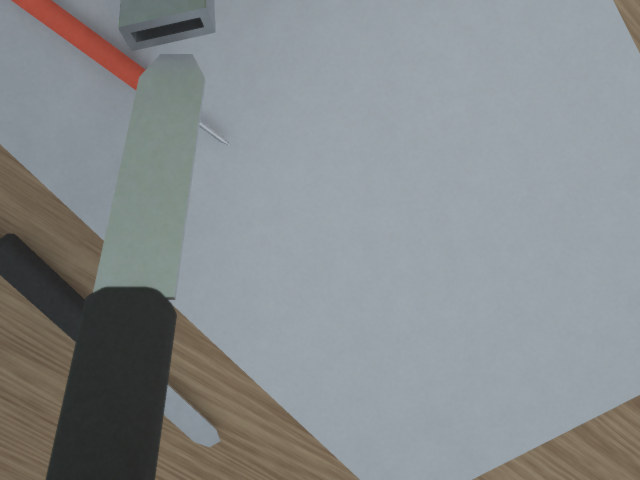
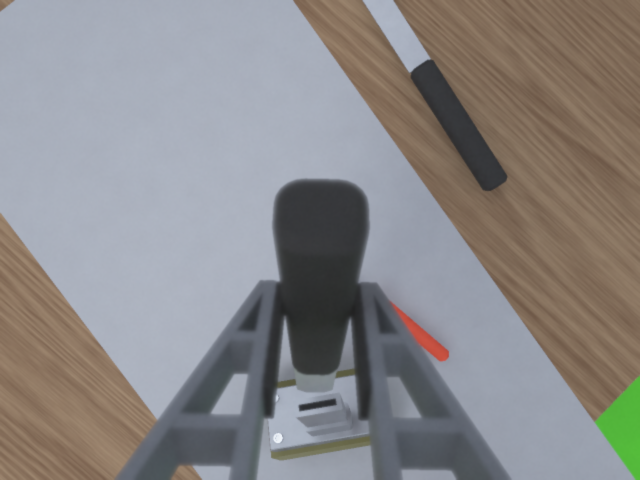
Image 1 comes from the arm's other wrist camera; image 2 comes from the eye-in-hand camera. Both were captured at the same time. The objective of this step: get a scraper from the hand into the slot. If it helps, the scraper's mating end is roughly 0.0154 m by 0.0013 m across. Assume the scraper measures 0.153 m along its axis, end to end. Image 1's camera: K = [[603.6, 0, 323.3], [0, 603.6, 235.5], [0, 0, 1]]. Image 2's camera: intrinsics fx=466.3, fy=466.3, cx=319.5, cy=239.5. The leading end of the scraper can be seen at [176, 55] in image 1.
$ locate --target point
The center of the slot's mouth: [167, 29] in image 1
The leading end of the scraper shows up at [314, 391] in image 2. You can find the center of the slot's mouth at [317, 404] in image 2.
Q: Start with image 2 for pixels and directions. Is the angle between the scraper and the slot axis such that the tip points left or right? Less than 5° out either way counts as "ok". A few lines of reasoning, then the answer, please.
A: Tip at [314, 391]
50 mm back along its center line: [315, 364]
If it were straight, that would be at [298, 366]
The difference has a component of 17.3 px right
At about 2.81 px/mm, that's 17.3 / 2.81 = 6.2 mm
Its back end leans asin(6.2 / 50) = 7° that way, so its tip points left
Answer: Left
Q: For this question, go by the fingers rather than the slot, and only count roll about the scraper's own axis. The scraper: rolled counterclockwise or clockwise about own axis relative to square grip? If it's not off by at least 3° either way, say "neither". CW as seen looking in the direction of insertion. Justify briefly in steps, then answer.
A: Across its tip, its midline runs from [305, 391] to [323, 391]
Square in the fingers, that would run from [305, 391] to [323, 391]
So it's rolled about 0°
Answer: neither
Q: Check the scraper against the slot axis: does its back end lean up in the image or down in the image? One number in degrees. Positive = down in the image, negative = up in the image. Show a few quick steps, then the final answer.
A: Tip at [314, 391]
50 mm back along its center line: [315, 364]
If it were straight, that would be at [298, 366]
The difference has a component of 1.4 px up in the image
At about 2.87 px/mm, that's 1.4 / 2.87 = 0.5 mm
Its back end leans asin(0.5 / 50) = 1° that way, so its tip points down in the image
Answer: -1
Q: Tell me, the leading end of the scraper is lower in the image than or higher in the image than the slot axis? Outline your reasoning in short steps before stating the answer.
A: Tip at [314, 391], slot at [317, 404]
Gap along the axis ≈ 2.9 mm
Pushed straight in, it lands at [315, 392]
Its miss has a component of 12.1 px up in the image
Scale that way ≈ 2.32 px/mm
Offset = 12.1 / 2.32 = 5.2 mm
Answer: Higher
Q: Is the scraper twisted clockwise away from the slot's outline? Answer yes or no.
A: Yes
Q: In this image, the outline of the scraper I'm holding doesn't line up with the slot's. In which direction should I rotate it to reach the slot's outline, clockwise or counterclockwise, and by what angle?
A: Counterclockwise, 9°.
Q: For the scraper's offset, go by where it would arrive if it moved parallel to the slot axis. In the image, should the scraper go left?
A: No
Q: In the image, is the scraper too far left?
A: Yes
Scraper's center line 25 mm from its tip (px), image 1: [162, 134]
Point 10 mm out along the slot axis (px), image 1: [167, 59]
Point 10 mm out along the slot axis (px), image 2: [314, 401]
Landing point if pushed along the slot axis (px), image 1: [176, 46]
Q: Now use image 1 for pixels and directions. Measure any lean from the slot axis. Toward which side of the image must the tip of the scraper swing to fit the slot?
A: Left
